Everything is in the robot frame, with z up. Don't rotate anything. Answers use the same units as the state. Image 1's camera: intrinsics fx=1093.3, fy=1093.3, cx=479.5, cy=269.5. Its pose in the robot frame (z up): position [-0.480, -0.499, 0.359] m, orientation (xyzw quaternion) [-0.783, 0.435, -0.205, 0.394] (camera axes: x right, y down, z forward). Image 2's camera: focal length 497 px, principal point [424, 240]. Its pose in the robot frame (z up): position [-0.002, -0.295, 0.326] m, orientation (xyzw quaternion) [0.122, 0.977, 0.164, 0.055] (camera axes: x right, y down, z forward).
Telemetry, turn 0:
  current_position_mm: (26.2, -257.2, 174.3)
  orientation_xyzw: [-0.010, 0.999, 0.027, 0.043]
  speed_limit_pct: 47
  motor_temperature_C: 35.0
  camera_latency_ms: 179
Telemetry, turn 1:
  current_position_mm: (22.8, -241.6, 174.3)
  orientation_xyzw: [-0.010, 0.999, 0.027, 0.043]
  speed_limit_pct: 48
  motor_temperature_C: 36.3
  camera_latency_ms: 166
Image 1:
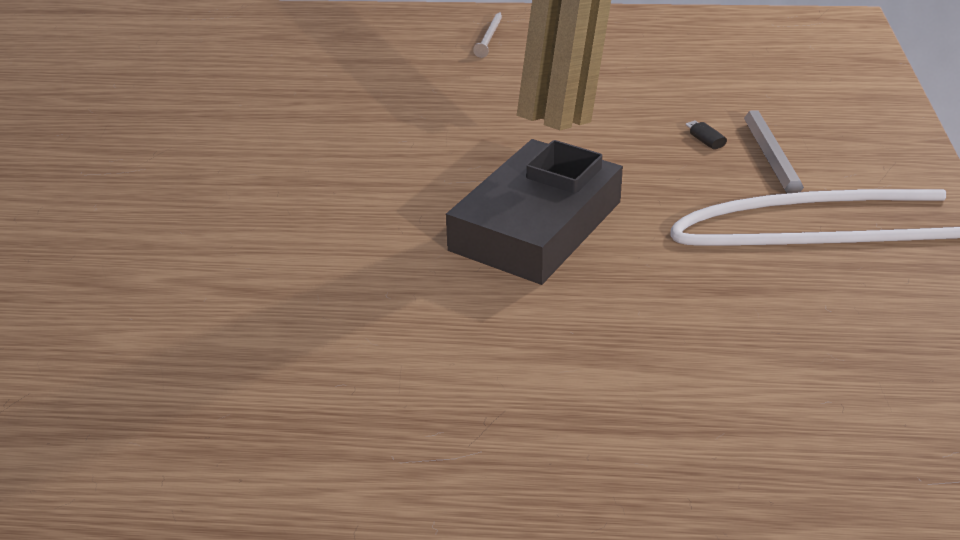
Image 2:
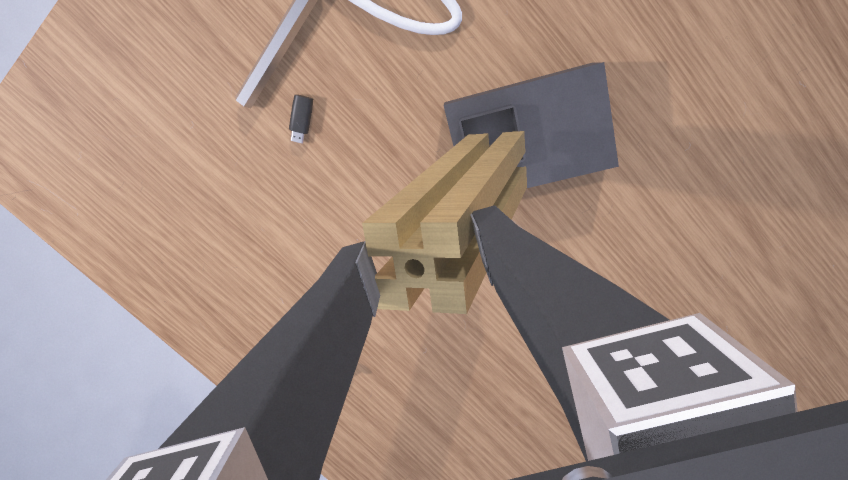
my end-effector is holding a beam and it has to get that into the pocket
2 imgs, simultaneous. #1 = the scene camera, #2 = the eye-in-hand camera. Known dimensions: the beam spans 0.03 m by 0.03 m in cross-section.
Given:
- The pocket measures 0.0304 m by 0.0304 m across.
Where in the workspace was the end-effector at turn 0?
(26.2, -257.2, 174.3)
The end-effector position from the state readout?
(22.8, -241.6, 174.3)
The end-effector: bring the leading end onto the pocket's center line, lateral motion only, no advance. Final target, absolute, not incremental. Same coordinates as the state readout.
(22.5, -249.2, 174.3)
